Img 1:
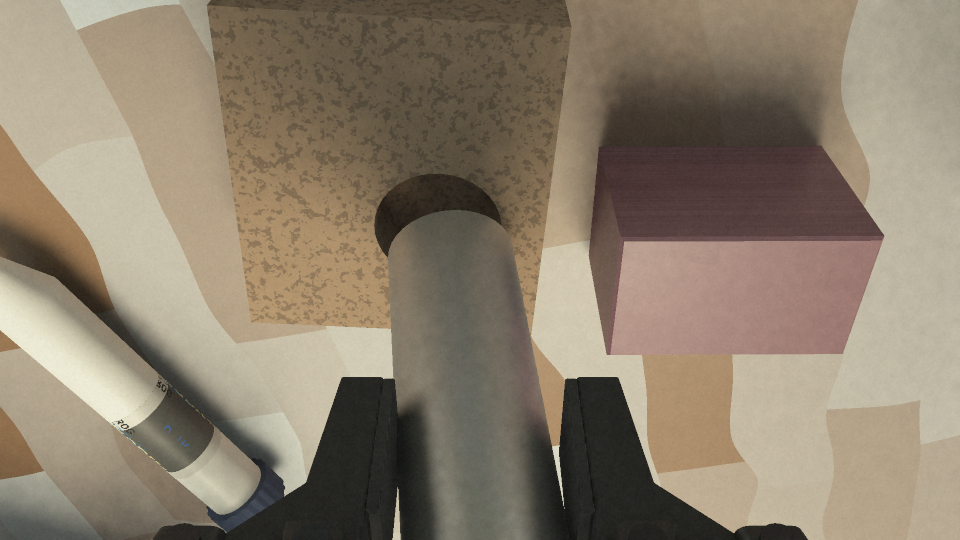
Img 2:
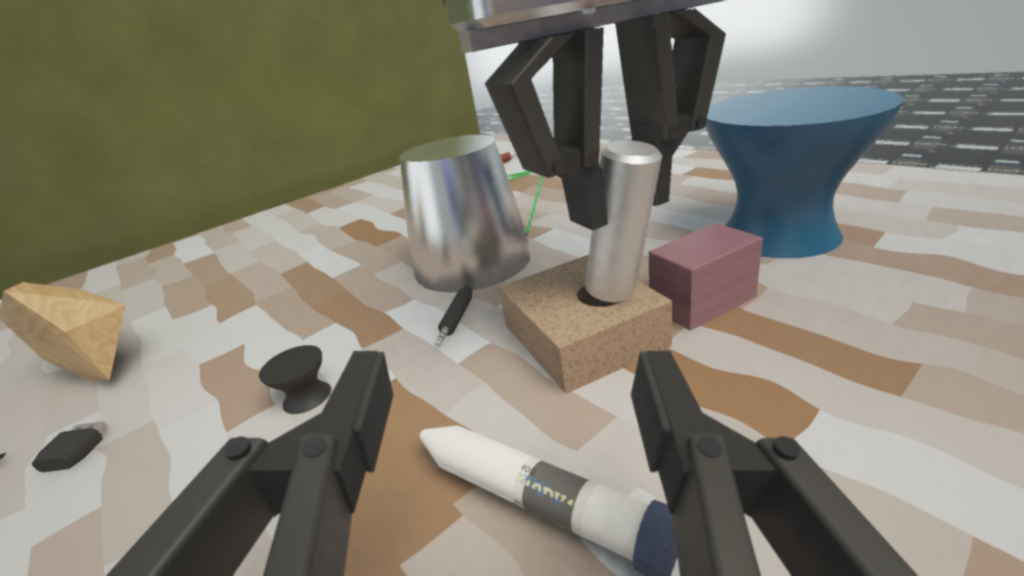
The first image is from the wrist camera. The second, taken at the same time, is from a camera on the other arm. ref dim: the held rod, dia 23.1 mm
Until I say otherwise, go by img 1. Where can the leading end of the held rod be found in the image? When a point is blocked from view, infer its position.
[450, 249]

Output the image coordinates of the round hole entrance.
[438, 229]

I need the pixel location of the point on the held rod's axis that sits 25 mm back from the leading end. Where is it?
[462, 355]

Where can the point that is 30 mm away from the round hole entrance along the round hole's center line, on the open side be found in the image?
[430, 336]

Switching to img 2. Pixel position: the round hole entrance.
[601, 293]

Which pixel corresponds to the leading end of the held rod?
[609, 290]

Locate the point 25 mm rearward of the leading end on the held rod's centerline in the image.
[617, 243]

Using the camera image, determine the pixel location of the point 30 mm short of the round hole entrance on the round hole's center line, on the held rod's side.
[597, 235]

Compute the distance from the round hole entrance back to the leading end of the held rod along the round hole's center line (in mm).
2

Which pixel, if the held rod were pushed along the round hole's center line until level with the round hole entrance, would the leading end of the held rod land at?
[609, 294]

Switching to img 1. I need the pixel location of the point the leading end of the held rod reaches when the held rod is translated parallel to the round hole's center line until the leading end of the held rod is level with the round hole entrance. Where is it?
[450, 243]

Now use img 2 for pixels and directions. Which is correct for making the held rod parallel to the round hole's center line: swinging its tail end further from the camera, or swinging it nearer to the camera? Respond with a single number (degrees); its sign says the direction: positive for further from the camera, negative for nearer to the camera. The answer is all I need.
3.9

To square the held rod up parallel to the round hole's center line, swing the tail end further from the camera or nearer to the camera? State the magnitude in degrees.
3.9° further

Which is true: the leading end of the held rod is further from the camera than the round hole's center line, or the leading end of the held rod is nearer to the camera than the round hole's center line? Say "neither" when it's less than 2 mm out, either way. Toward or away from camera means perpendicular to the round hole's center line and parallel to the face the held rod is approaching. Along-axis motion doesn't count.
neither

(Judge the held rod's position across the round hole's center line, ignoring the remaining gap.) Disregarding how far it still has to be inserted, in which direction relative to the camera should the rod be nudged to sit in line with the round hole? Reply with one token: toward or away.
away

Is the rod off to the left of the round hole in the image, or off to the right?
It's off to the right.

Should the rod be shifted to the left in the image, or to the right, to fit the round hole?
It should be shifted to the left.

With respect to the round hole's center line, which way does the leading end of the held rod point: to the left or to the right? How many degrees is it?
10.5° left

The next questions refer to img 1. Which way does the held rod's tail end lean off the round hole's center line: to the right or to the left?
Right

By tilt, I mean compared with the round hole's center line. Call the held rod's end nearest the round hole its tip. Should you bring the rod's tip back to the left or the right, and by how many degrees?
The right, 7.0°
